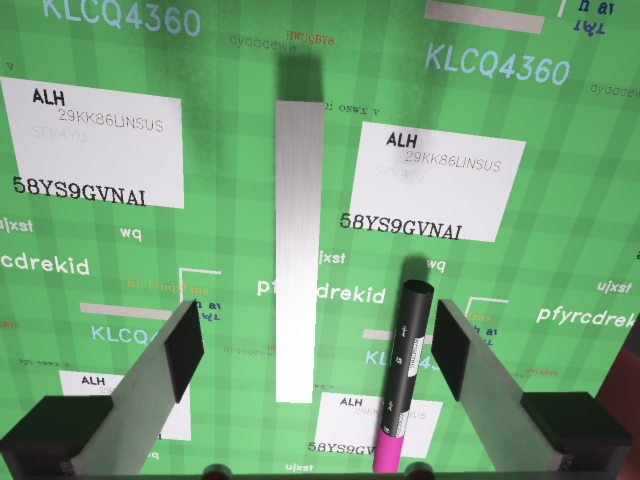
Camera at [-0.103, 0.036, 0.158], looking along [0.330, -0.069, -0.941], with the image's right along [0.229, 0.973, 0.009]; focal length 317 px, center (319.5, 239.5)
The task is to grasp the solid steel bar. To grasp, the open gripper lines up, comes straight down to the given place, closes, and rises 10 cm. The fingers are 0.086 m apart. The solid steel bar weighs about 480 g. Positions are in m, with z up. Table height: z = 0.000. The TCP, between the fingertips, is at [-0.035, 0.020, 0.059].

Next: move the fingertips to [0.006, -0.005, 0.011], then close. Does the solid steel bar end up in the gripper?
Yes.
